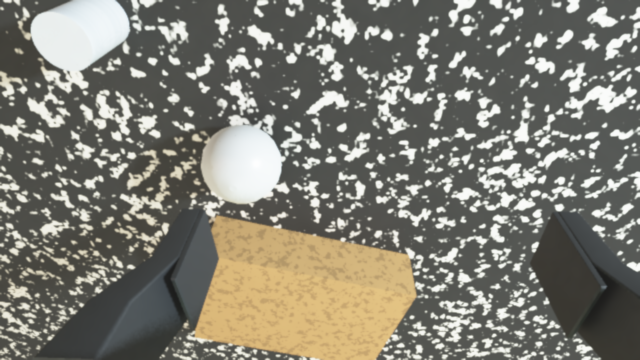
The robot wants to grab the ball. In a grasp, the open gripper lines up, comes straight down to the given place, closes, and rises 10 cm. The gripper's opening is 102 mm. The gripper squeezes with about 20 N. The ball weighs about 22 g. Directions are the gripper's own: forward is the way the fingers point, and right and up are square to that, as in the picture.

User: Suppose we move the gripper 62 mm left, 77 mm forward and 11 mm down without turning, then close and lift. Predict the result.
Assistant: It's held firmly, and lifts cleanly.

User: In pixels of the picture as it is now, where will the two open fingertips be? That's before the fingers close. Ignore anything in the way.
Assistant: (137, 139) and (339, 139)
